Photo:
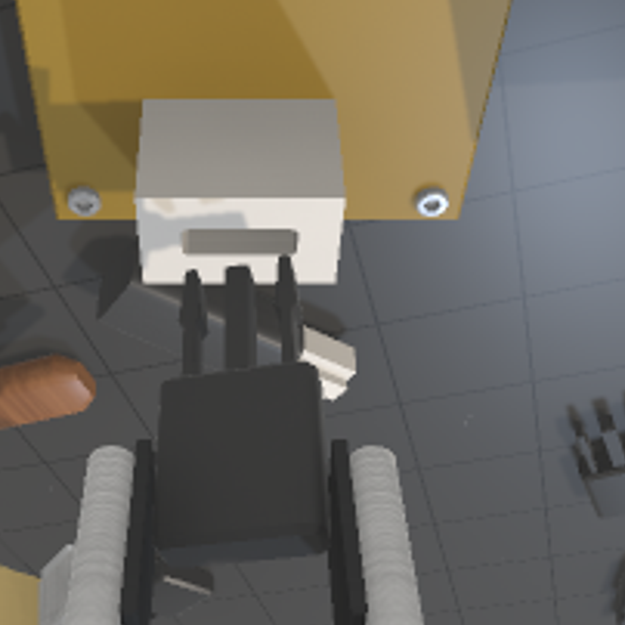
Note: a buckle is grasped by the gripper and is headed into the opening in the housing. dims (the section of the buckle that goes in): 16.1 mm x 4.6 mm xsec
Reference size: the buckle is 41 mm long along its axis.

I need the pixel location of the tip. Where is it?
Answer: (240, 273)
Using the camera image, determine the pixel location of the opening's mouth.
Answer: (239, 242)
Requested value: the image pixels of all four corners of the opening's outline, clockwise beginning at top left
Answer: (180, 229), (298, 229), (296, 255), (182, 255)
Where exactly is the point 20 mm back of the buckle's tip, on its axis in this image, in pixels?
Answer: (241, 396)
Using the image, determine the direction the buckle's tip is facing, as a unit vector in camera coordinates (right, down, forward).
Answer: [0.00, -0.82, 0.57]
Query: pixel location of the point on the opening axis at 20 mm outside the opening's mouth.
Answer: (240, 351)
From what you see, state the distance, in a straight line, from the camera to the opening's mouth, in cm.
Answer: 14.5 cm
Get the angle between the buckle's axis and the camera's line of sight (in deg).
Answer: 50
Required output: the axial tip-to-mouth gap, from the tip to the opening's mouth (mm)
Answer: 9
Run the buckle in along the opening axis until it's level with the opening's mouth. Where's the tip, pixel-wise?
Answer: (240, 229)
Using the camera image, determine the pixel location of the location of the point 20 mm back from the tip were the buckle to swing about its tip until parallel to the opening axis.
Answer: (241, 391)
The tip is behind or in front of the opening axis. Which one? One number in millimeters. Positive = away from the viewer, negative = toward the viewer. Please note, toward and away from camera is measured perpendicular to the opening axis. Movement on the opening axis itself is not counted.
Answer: -3
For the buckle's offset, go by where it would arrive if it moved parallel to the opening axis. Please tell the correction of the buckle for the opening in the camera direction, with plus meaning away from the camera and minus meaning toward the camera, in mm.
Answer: +3 mm
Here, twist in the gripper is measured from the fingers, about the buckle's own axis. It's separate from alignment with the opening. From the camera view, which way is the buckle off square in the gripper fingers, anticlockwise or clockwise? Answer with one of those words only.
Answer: anticlockwise
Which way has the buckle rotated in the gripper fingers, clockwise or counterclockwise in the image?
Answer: Counterclockwise
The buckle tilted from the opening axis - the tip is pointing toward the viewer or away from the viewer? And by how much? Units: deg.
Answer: 3 degrees toward
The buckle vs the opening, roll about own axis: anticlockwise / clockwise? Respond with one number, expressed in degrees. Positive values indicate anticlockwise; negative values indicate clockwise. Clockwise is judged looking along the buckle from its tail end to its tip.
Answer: 13
